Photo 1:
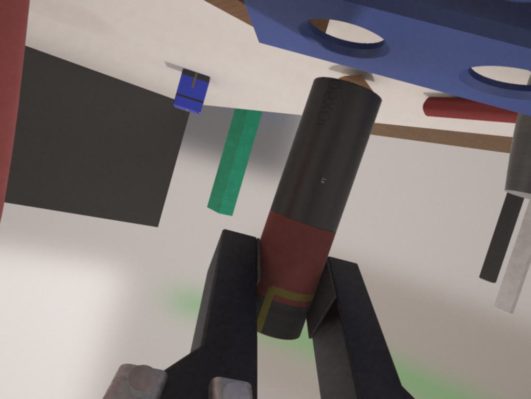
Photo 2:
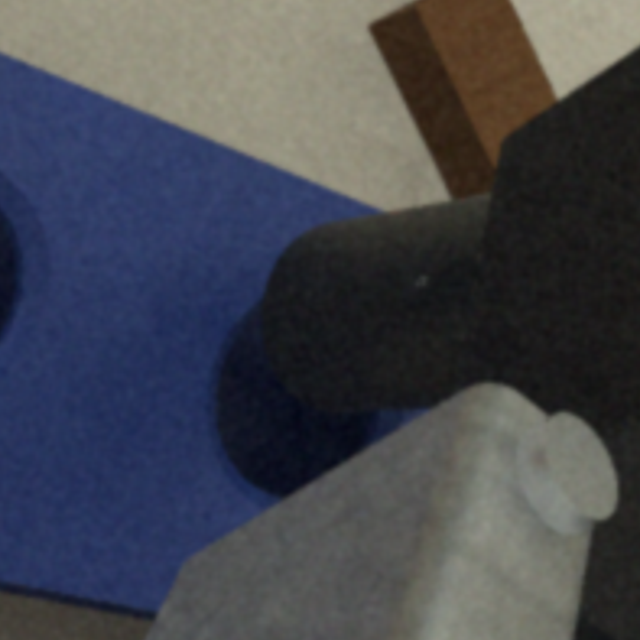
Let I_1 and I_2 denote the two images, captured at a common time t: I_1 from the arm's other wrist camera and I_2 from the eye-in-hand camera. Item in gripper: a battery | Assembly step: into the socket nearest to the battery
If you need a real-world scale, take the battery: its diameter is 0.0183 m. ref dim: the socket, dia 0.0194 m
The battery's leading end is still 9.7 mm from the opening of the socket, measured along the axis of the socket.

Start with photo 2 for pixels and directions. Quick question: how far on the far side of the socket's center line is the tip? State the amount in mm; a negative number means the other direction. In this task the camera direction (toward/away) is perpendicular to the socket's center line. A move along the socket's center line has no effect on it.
-2.0
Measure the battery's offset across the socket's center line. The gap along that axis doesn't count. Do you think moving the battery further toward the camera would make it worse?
Yes
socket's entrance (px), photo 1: x=343, y=40
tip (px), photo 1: x=347, y=89
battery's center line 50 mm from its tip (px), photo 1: x=285, y=271
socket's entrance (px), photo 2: x=310, y=399
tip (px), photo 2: x=341, y=315
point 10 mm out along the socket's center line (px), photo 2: x=366, y=394
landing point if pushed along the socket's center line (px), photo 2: x=288, y=324
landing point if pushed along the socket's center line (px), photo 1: x=359, y=52
